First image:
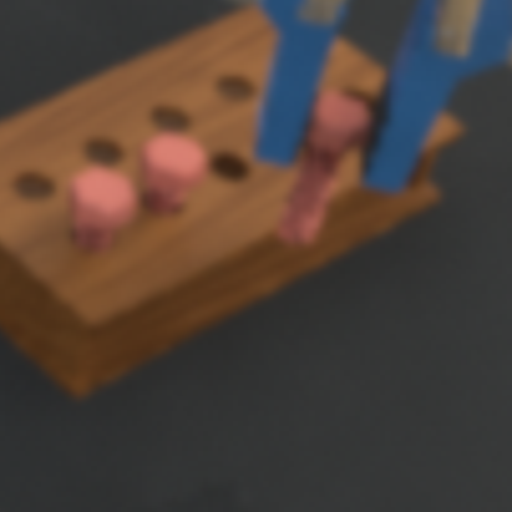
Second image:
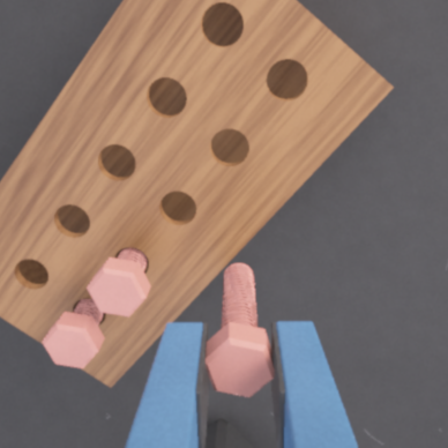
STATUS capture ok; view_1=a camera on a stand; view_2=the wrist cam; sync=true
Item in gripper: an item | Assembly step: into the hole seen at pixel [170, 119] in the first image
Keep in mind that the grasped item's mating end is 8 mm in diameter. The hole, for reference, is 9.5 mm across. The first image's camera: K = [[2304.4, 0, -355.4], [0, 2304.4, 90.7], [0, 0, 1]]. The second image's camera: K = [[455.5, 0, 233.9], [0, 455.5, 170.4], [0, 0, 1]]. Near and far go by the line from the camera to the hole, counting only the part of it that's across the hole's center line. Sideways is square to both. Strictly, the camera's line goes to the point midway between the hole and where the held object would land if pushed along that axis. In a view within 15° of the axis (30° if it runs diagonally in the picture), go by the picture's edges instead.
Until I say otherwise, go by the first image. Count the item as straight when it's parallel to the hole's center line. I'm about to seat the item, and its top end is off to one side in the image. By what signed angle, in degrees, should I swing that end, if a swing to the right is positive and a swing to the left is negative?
-2.5°

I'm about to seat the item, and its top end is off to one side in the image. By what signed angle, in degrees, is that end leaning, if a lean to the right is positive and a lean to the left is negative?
2.5°

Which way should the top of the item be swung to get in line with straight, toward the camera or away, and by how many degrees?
Toward the camera, 1.9°

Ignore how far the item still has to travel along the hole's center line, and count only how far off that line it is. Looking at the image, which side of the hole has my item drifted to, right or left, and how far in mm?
Right, 32 mm

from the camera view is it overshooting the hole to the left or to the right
to the right

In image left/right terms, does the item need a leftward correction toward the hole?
Yes

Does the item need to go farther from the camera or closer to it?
Farther from the camera, by 28 mm.

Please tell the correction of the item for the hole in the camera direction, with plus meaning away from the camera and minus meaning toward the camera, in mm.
+28 mm

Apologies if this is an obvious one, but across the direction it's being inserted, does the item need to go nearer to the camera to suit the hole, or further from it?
further
